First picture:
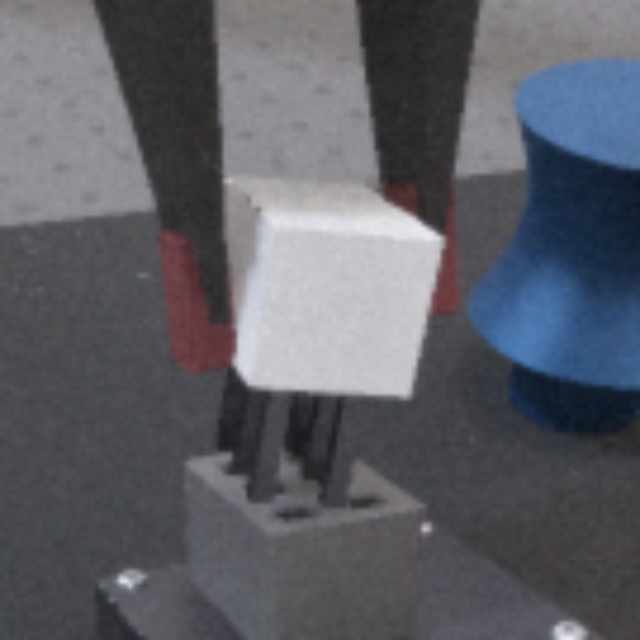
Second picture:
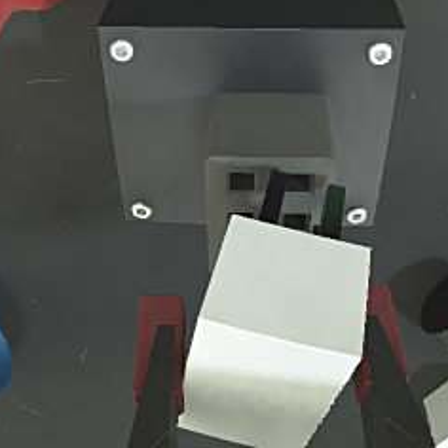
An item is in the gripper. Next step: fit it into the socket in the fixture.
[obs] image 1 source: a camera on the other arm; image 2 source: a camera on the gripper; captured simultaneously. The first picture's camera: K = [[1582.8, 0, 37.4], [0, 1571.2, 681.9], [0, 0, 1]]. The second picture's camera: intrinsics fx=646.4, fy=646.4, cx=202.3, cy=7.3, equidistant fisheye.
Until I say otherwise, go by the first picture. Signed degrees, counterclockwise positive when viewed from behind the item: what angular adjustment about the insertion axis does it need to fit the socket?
+10

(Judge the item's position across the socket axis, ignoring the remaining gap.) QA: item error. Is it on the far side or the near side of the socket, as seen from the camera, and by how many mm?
Near side, 5 mm

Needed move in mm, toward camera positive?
-5 mm

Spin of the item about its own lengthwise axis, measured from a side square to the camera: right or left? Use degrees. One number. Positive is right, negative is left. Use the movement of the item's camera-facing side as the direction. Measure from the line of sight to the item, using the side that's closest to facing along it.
17

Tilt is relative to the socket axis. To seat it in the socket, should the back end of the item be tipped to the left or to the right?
left

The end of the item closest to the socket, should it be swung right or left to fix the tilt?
It should be swung right.

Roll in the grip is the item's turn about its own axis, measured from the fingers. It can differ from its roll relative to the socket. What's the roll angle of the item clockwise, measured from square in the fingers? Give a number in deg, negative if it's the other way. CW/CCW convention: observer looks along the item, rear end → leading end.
11
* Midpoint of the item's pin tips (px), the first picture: (277, 474)
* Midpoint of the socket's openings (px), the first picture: (298, 482)
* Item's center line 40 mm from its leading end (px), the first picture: (321, 234)
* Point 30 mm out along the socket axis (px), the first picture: (299, 308)
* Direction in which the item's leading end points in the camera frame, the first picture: [-0.10, 0.88, 0.47]
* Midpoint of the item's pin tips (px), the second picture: (293, 225)
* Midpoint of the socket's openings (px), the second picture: (268, 223)
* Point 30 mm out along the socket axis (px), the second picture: (266, 335)
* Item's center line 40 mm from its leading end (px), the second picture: (259, 377)
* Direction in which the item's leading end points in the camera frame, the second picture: [0.25, -0.41, 0.88]
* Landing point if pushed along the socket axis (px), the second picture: (293, 214)
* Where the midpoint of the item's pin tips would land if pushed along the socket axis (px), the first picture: (277, 493)
